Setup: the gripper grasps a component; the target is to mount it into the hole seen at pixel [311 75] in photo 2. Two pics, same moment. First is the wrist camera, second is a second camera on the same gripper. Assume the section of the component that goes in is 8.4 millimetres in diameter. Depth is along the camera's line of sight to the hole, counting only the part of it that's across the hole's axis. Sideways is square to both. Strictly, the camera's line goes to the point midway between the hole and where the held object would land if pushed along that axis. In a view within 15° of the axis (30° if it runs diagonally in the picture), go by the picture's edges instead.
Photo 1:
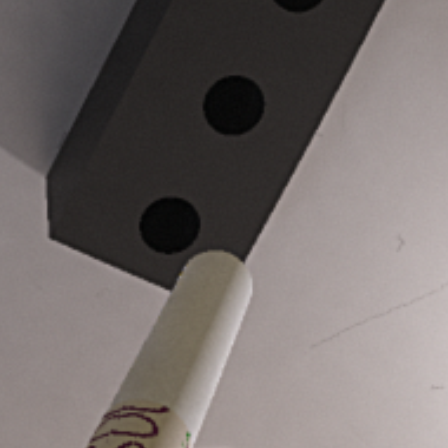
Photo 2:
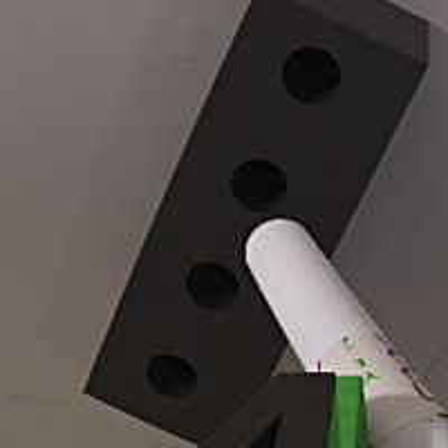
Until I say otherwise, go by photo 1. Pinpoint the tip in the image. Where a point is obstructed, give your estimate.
(218, 280)
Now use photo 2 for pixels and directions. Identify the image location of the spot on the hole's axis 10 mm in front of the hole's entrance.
(304, 93)
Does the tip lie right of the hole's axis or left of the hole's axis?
right
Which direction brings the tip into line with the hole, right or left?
left
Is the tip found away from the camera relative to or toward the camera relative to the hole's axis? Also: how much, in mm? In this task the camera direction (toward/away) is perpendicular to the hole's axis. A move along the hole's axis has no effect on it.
away, 8.8 mm
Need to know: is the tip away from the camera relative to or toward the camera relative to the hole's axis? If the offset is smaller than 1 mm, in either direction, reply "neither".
away
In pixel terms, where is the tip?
(277, 248)
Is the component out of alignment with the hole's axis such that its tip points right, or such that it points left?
left
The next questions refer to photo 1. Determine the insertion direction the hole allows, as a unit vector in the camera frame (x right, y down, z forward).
[-0.11, -0.10, 0.99]
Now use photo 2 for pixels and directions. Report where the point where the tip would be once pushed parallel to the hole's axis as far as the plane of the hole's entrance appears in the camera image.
(314, 130)
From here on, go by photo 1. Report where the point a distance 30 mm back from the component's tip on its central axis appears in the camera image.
(156, 414)
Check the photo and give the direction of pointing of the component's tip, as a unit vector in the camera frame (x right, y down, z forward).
[0.25, -0.16, 0.96]
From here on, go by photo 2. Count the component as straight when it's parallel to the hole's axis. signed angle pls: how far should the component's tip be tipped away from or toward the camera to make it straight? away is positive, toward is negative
-11°
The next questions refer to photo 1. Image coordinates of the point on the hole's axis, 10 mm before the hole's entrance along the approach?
(178, 248)
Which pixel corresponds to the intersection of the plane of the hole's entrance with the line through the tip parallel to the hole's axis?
(169, 168)
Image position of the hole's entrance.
(169, 225)
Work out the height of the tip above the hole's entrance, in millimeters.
45.5 mm
